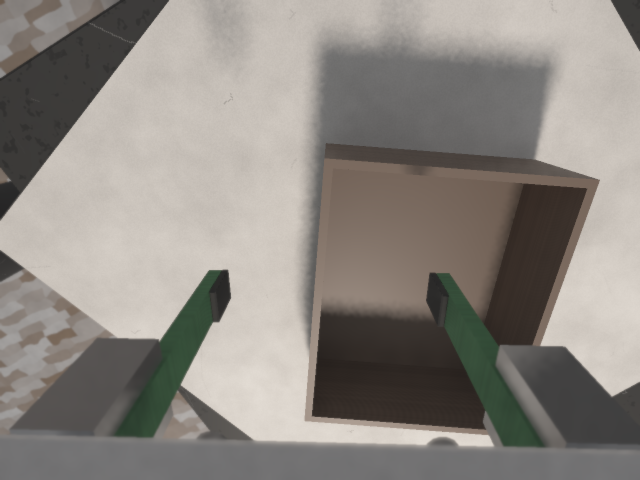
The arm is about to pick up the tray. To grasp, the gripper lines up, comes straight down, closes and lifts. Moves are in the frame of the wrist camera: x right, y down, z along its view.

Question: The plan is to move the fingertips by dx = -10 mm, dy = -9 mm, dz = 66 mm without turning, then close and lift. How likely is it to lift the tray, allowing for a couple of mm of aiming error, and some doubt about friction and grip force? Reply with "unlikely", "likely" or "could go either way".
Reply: likely

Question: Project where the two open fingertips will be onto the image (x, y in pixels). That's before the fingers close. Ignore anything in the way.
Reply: (242, 254) and (374, 255)

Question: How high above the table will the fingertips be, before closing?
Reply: 26 mm

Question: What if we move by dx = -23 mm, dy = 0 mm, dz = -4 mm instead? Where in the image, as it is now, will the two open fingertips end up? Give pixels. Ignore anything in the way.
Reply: (162, 285) and (365, 288)

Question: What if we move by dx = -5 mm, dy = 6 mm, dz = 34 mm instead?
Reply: (236, 287) and (393, 289)

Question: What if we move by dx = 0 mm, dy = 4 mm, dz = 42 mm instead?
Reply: (251, 281) and (401, 283)

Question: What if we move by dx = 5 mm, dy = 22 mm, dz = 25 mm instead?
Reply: (255, 327) and (422, 330)

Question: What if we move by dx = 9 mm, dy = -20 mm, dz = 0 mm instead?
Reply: (253, 228) and (451, 231)

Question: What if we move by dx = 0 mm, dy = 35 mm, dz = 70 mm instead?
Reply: (260, 331) and (390, 333)
